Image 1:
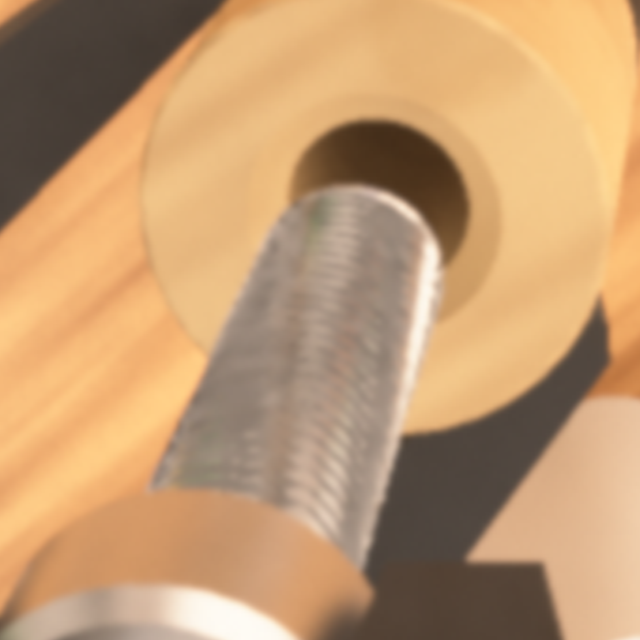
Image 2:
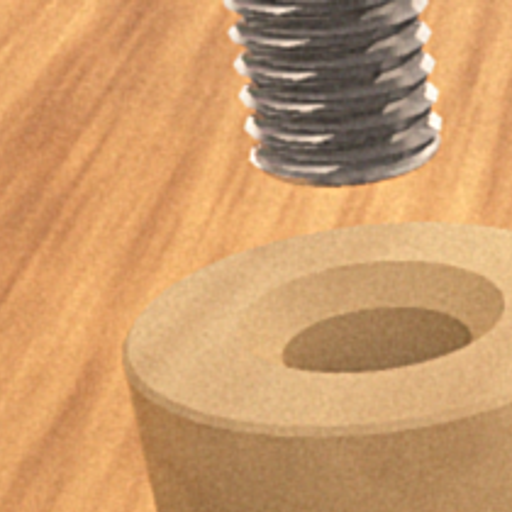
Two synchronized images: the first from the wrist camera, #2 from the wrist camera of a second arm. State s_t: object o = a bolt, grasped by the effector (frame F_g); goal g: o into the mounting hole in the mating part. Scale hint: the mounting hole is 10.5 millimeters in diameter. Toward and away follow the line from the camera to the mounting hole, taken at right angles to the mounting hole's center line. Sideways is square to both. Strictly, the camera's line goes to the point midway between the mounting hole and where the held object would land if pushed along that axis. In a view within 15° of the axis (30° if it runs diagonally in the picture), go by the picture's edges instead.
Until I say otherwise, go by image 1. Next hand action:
It's lined up and straight, so slide it straight in.
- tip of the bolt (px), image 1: (353, 269)
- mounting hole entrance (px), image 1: (374, 217)
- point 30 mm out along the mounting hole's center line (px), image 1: (296, 413)
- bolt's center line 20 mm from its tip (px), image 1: (300, 406)
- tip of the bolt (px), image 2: (349, 155)
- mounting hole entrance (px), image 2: (372, 313)
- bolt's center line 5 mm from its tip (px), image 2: (335, 61)
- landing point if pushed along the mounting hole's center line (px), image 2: (372, 313)
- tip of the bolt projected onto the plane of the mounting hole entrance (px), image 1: (374, 217)
